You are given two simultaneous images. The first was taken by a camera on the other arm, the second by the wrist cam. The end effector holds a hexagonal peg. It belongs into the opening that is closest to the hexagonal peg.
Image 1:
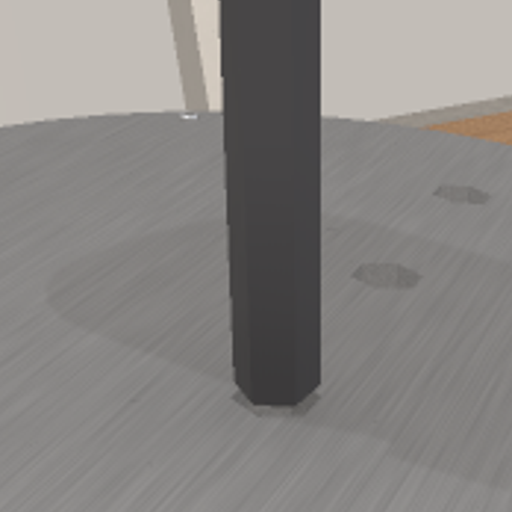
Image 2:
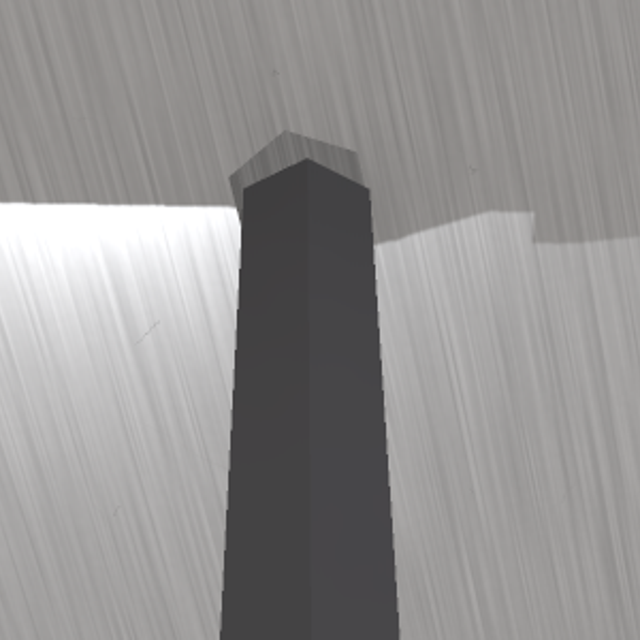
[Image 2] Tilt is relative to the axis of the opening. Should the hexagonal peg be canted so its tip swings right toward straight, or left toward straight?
Right
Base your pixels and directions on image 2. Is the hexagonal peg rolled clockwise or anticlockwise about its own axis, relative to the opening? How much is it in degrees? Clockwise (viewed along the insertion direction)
13° clockwise
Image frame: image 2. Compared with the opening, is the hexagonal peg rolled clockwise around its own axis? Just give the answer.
Yes
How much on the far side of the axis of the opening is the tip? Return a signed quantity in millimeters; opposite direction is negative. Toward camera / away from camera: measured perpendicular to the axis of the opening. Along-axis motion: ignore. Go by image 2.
1
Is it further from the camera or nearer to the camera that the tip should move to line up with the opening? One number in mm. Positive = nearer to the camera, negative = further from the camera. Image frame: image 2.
1
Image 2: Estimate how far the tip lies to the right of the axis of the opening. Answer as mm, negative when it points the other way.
1
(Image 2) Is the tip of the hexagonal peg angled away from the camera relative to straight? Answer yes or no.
no
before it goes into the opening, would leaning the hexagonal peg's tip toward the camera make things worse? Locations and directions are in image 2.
yes
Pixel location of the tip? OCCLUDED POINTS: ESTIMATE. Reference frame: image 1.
[277, 387]
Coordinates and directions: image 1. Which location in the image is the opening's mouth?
[275, 397]
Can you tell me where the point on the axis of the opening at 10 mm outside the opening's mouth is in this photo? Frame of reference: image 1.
[279, 329]
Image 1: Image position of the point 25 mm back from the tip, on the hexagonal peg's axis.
[274, 221]
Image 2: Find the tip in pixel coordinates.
[306, 214]
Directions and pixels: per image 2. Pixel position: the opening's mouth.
[300, 198]
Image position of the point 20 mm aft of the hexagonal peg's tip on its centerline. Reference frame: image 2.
[307, 368]
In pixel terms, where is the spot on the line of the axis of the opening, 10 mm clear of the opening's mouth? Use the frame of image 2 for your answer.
[298, 251]
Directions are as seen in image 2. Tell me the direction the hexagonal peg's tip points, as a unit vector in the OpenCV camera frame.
[-0.04, -0.48, 0.88]
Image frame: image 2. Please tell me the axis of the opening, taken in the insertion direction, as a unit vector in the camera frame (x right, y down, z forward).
[-0.03, -0.33, 0.94]
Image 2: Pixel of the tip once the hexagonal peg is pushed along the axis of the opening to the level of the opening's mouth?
[306, 204]
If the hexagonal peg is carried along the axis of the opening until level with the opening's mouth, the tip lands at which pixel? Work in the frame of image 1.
[276, 399]
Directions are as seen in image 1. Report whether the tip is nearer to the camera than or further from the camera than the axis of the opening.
Nearer
